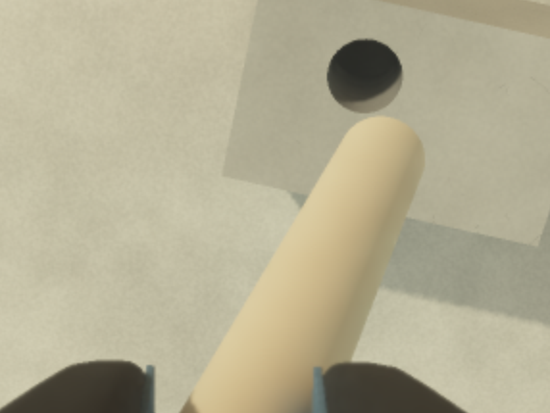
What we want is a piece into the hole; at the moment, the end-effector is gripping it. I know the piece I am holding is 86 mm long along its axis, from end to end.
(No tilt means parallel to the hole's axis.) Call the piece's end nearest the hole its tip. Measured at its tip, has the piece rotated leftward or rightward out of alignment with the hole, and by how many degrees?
Rightward, 8.6°
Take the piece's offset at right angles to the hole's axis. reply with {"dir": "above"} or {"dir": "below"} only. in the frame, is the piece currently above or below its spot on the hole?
{"dir": "below"}
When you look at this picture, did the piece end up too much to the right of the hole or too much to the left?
right
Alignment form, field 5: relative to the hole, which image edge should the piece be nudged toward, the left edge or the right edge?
Left edge
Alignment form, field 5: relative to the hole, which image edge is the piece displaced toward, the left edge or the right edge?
Right edge
